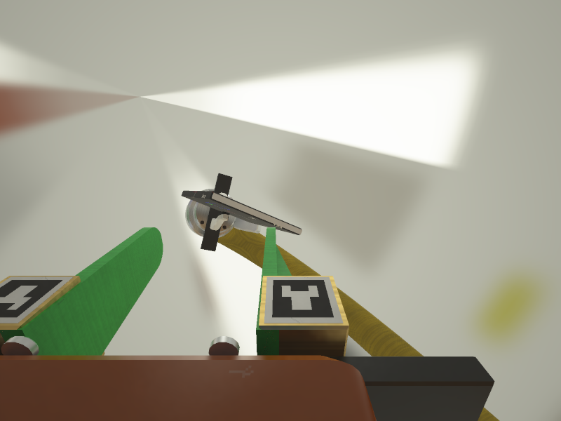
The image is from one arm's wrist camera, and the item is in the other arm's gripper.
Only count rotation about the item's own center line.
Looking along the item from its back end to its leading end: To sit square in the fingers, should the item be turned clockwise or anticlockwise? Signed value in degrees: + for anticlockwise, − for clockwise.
-7
